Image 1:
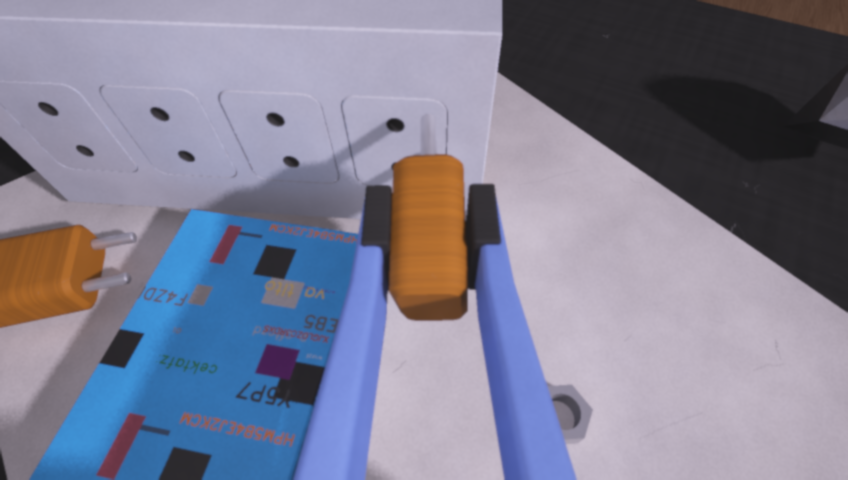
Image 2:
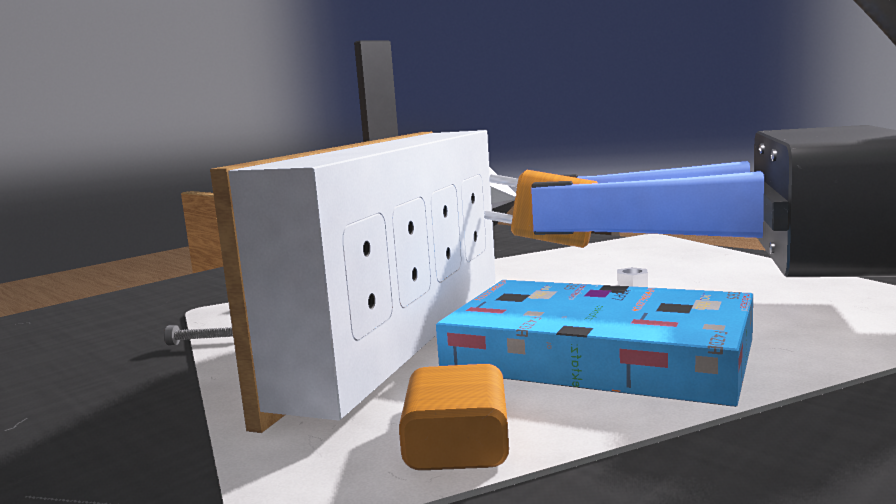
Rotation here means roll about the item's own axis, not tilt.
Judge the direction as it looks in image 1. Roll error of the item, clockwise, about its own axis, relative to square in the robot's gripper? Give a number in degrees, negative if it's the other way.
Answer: -4

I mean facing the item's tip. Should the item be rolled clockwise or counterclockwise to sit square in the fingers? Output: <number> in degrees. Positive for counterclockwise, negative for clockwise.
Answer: 4
